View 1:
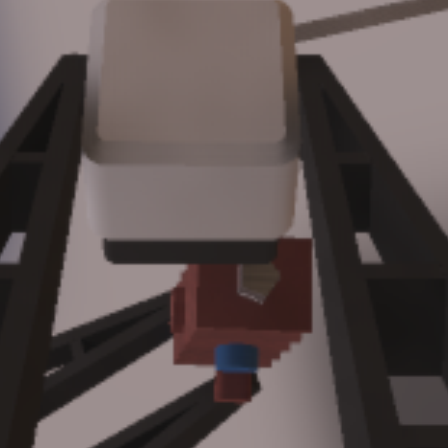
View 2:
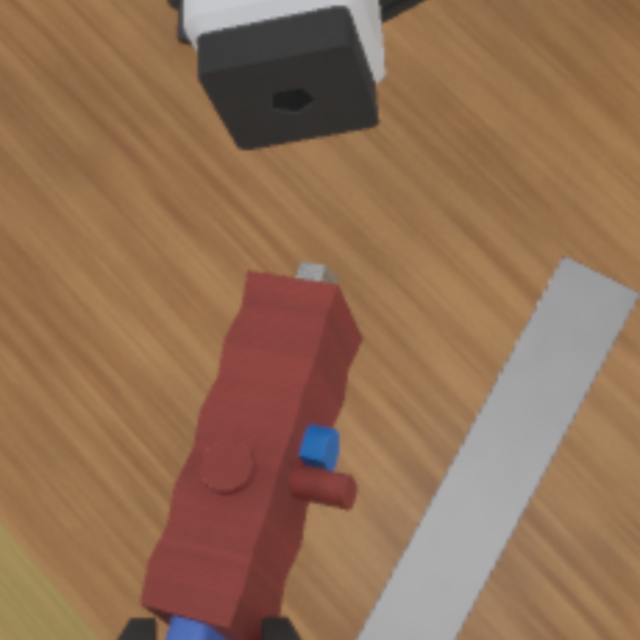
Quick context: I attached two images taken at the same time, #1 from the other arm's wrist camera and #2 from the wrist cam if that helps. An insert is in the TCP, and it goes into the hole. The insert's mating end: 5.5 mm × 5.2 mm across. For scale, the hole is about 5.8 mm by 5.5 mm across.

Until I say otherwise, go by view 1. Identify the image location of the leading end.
[260, 275]

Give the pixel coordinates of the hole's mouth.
[191, 188]

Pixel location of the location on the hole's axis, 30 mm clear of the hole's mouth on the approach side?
[190, 311]

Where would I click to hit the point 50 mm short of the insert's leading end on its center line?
[218, 330]

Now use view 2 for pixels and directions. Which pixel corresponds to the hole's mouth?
[291, 101]

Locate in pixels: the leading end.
[317, 271]

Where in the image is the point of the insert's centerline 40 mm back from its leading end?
[224, 563]

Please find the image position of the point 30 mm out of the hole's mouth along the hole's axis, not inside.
[305, 314]

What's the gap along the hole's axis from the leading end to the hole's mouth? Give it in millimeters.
20.4 mm

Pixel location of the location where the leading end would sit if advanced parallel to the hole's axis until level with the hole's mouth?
[308, 136]

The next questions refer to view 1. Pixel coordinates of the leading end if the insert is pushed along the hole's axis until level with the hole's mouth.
[266, 188]

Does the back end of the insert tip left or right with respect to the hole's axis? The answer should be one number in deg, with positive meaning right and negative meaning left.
-6

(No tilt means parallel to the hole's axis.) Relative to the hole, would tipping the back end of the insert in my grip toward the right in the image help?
Yes

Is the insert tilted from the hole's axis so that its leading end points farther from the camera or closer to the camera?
Closer

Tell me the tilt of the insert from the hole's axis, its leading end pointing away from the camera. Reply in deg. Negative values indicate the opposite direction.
-19

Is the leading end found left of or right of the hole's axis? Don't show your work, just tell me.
Right

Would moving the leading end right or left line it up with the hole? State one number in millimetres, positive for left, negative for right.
+9.1
